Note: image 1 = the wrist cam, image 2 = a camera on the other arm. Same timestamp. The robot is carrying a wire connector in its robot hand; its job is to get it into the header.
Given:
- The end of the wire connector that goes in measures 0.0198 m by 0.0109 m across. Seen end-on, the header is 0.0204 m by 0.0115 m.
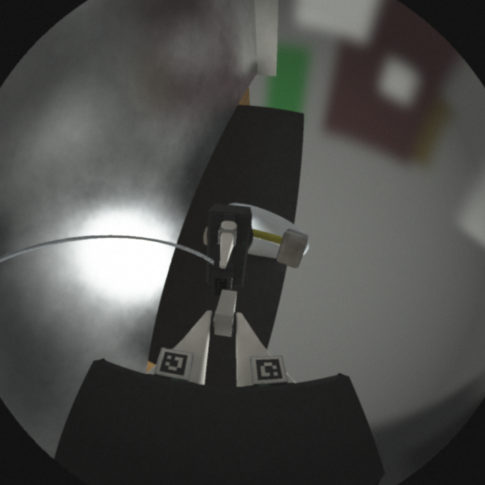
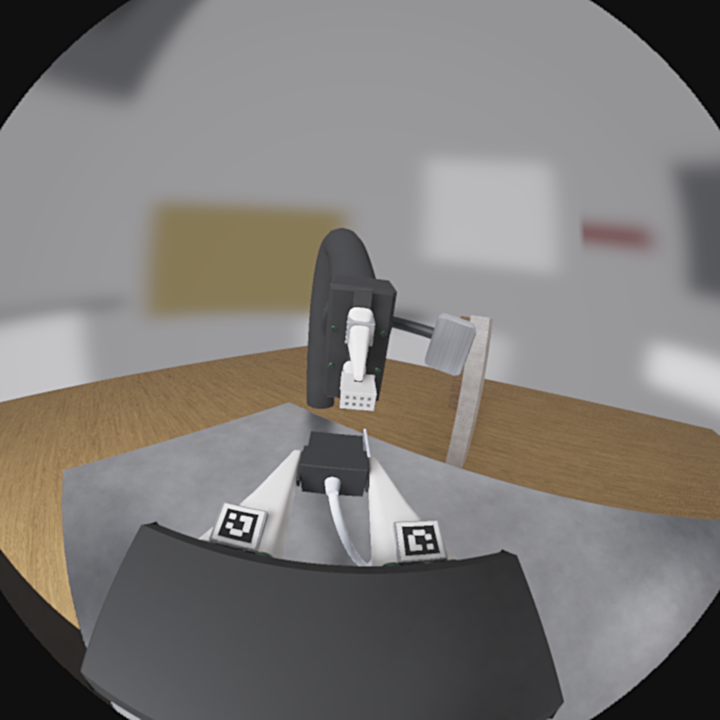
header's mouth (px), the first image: (220,287)
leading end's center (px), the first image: (228,300)
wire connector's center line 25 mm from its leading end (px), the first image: (223,324)
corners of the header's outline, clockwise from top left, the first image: (214,277), (227,279), (226,296), (214,295)
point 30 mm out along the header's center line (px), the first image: (216,309)
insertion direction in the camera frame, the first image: [0.00, -0.38, 0.92]
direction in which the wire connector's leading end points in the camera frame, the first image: [0.07, -0.37, 0.92]
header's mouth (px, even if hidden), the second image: (335,445)
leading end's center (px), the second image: (358,401)
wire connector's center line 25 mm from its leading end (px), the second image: (357,382)
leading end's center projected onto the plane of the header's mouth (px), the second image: (358,434)
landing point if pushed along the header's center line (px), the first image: (230,279)

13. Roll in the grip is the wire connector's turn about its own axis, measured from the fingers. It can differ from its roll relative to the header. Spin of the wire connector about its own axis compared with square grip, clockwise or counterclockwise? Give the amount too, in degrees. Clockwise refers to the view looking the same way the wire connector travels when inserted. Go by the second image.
0°

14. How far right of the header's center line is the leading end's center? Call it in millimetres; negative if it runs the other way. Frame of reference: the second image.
+11

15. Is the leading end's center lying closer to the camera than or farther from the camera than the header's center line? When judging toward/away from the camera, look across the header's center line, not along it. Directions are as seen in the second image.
closer

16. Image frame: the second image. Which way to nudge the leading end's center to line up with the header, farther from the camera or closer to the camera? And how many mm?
farther, 8 mm

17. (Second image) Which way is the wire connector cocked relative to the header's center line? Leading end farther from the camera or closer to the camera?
closer

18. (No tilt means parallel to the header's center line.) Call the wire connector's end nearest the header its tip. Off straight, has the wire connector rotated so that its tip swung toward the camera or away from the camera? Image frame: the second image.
Toward the camera

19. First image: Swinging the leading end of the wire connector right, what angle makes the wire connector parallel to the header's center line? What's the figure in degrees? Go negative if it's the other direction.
-4
